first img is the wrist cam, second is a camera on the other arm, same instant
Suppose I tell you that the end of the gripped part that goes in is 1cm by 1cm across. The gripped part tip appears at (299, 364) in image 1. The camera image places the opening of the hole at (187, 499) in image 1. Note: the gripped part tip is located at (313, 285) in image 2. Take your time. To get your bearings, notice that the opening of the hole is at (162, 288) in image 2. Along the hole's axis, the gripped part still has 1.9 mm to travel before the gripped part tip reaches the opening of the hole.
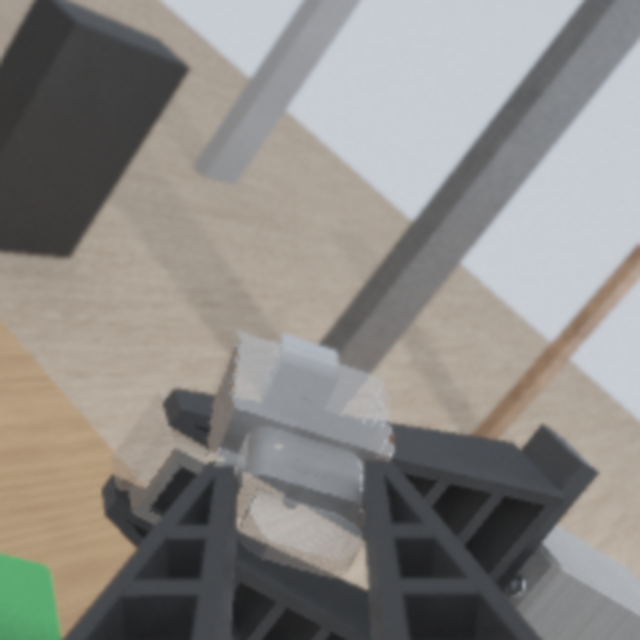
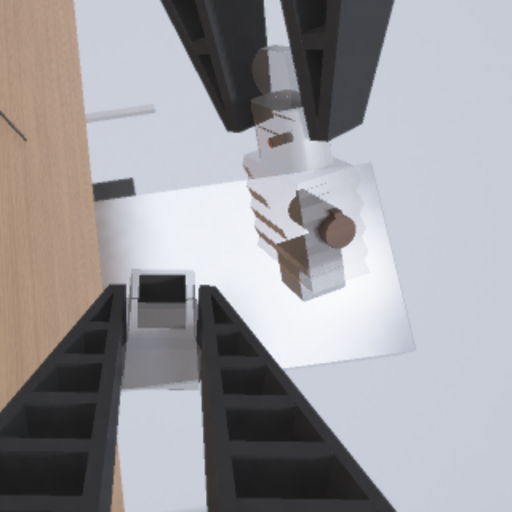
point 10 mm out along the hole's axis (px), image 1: (196, 529)
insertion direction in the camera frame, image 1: [-0.25, -0.39, 0.88]
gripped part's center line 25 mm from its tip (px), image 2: (297, 178)
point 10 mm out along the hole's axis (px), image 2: (162, 250)
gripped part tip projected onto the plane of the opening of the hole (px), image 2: (312, 292)
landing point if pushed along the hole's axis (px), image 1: (296, 360)

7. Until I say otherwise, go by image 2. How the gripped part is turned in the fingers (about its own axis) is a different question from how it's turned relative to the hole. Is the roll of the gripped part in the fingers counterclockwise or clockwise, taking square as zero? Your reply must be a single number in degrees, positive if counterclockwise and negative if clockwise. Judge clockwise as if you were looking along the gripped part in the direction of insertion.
-21

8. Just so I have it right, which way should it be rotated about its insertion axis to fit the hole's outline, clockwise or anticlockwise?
Clockwise

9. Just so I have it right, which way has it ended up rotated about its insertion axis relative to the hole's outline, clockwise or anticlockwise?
Anticlockwise

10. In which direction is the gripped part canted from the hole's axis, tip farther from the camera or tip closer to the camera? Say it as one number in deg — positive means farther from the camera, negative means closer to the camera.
-5

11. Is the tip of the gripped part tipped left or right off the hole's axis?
right

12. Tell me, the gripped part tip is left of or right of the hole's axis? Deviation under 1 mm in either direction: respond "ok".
right

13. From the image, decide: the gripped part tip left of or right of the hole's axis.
right

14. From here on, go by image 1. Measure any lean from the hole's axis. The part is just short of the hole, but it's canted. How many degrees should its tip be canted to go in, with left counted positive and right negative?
+16°

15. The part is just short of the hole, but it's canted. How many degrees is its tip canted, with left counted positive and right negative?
-16°

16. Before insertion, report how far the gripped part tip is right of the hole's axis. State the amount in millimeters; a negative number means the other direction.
27.9

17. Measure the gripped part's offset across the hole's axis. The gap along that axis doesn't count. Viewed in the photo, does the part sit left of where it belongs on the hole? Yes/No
No
